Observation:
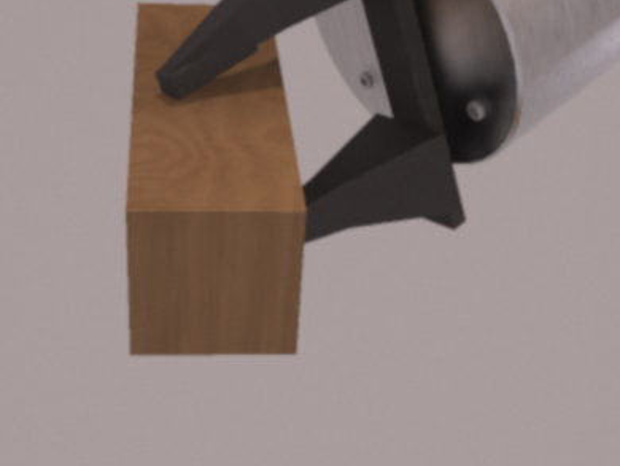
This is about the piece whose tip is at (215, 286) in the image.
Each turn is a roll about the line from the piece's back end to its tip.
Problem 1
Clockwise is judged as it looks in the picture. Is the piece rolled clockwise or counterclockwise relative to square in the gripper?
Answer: Clockwise
